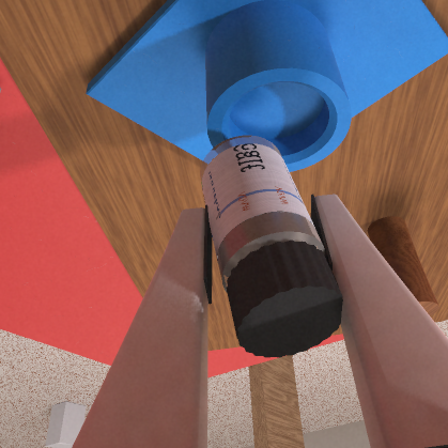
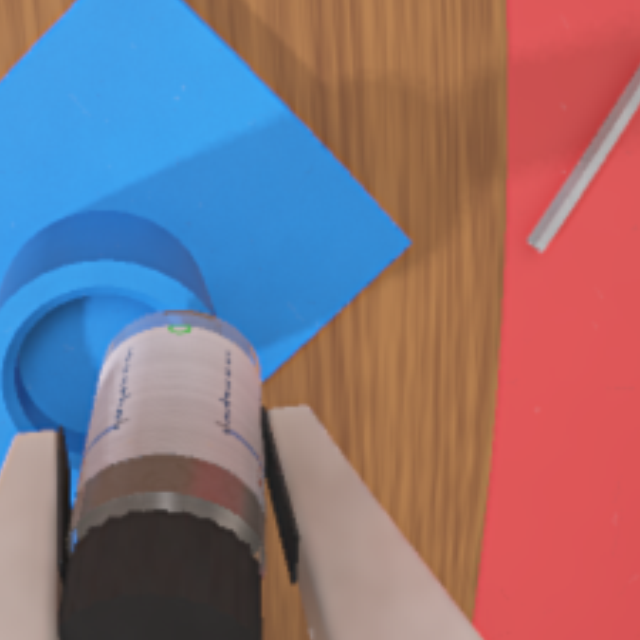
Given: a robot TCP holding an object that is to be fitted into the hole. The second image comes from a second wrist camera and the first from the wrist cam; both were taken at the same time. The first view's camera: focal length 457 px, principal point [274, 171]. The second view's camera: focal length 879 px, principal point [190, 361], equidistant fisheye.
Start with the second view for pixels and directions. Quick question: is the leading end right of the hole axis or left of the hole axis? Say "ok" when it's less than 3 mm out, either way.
right
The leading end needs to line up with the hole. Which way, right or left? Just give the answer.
left
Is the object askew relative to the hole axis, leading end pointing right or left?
right
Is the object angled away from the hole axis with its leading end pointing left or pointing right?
right
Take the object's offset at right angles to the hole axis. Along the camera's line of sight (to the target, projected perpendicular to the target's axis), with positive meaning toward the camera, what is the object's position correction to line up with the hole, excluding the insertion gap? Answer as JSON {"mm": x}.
{"mm": -5.4}
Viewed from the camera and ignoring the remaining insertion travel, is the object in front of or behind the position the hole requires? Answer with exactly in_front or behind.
in_front
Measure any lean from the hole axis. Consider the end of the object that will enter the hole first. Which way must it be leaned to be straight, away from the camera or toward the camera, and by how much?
Away from the camera, 12°
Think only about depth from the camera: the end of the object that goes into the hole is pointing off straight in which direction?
Toward the camera
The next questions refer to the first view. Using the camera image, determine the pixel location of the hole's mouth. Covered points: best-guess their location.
[280, 127]
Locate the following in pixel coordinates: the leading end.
[240, 166]
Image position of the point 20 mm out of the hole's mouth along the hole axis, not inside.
[289, 179]
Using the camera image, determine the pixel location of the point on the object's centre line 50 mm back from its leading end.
[288, 309]
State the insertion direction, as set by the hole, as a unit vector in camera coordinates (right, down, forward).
[-0.11, -0.76, 0.64]
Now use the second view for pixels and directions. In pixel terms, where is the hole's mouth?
[103, 384]
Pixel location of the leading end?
[182, 368]
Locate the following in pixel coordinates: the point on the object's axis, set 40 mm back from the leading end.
[165, 566]
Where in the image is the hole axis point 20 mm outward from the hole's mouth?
[104, 442]
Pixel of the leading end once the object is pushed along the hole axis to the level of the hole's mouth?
[177, 346]
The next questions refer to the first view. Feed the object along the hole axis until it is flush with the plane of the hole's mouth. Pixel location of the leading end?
[238, 144]
